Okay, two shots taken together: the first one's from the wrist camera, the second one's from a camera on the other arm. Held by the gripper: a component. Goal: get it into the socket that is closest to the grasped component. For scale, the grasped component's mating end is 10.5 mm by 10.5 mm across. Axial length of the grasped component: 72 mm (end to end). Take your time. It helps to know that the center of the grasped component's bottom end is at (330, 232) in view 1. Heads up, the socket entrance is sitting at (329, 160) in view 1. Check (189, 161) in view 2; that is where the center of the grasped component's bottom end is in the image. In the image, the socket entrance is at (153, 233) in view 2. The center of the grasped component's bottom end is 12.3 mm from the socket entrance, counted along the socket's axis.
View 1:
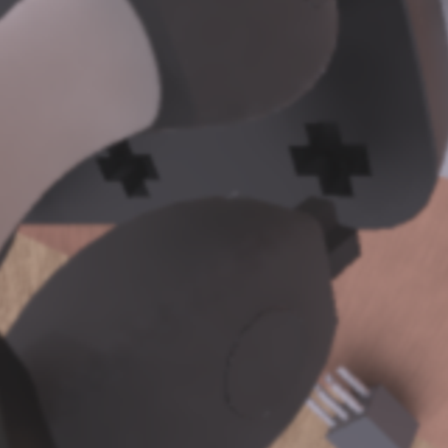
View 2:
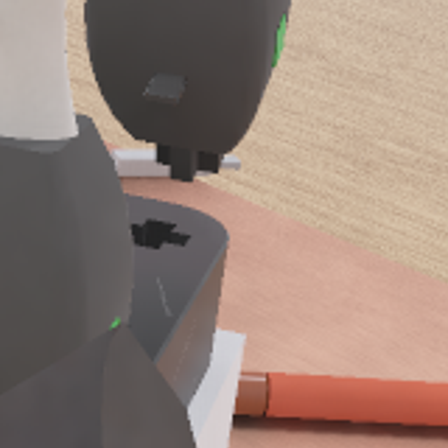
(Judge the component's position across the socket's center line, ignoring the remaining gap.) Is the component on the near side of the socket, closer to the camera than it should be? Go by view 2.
No
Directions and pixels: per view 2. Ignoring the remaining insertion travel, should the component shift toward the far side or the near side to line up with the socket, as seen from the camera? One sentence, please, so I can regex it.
It should shift toward the near side.
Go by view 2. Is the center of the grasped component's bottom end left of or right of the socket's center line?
Right
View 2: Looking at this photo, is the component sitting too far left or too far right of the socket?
It's sitting too far right.
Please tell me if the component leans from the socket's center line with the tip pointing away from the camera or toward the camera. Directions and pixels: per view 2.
Away
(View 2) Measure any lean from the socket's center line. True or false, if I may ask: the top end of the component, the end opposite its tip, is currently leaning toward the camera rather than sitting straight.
True
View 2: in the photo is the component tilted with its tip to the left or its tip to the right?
right
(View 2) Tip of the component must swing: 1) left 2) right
1
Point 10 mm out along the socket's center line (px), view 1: (308, 196)
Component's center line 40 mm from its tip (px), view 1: (91, 412)
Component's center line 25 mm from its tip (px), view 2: (190, 25)
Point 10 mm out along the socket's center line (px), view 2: (159, 176)
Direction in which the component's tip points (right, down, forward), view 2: [0.01, 0.63, 0.78]
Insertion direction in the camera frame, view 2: [-0.11, 0.85, 0.52]
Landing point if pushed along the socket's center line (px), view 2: (180, 232)
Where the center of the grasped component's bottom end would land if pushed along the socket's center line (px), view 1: (355, 185)
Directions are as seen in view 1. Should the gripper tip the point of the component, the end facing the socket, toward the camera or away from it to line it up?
Away from it
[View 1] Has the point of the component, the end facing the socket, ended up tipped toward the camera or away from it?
Toward the camera
